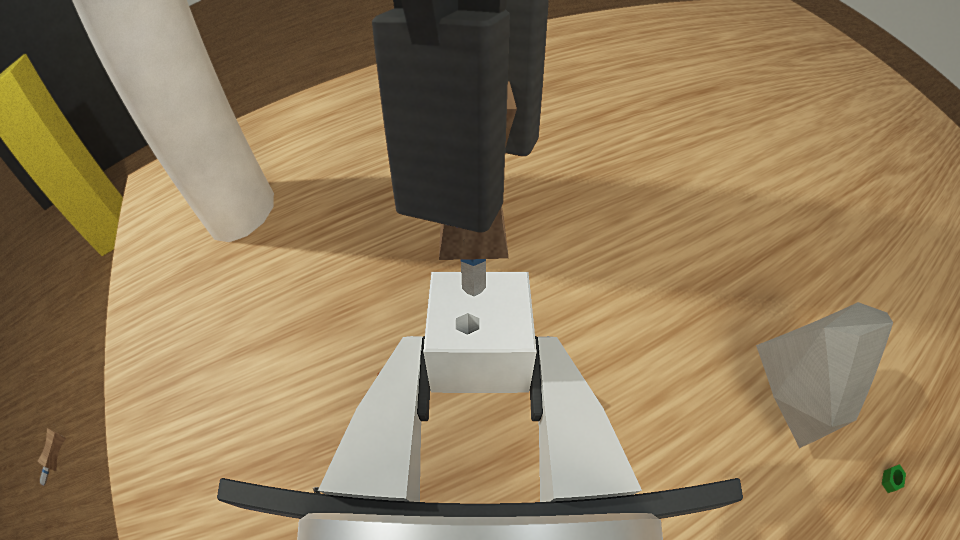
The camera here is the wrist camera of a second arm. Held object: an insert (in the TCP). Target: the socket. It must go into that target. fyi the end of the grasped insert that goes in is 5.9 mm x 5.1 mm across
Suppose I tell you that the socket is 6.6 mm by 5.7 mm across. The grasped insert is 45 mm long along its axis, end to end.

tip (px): (473, 290)
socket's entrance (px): (467, 323)
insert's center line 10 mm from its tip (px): (473, 257)
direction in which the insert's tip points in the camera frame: [0.00, 0.72, 0.70]
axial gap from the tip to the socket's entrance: 11.7 mm
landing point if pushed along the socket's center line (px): (474, 323)

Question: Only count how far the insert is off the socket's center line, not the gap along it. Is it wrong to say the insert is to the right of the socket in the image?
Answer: No

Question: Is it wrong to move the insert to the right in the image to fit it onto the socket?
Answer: Yes

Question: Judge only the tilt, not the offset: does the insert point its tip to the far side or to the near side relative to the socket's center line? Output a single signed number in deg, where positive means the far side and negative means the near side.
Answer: -0.7
